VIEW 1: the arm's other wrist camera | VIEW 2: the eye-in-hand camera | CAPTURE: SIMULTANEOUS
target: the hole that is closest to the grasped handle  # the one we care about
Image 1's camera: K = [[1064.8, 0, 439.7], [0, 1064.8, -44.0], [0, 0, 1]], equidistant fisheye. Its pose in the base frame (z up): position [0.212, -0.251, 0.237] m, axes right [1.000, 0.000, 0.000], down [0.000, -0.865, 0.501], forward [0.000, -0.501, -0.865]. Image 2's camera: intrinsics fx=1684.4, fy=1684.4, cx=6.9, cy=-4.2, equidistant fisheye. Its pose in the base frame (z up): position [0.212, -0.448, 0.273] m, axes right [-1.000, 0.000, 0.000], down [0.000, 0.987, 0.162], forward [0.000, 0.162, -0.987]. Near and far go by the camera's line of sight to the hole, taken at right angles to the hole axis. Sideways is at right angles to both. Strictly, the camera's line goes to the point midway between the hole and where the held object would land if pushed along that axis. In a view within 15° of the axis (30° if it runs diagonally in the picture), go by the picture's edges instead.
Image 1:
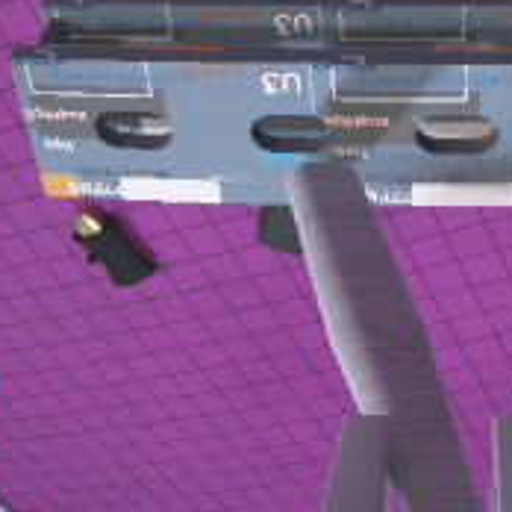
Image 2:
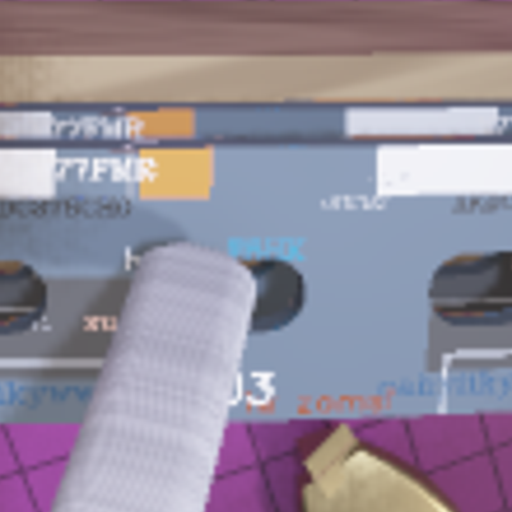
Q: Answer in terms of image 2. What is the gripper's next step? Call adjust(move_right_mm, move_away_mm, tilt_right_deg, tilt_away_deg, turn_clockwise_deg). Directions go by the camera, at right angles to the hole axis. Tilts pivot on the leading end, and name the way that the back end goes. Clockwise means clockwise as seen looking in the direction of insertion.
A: adjust(3.0, 7.3, 19, -9, -10)
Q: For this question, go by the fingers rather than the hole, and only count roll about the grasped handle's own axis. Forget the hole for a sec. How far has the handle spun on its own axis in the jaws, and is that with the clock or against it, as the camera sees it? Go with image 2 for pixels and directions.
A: 8 degrees with the clock
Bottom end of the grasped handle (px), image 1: (320, 173)
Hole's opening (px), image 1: (291, 134)
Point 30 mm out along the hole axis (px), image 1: (272, 247)
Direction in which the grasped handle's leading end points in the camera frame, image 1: [-0.25, -0.25, 0.93]
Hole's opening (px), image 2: (241, 295)
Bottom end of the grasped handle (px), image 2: (201, 262)
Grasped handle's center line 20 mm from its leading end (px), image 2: (172, 362)
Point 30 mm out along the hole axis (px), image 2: (279, 391)
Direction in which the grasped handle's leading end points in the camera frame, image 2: [0.25, -0.40, 0.88]
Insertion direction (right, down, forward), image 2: [0.00, -0.16, 0.99]
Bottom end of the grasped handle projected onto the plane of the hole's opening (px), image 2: (197, 251)
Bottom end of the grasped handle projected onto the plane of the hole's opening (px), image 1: (322, 157)
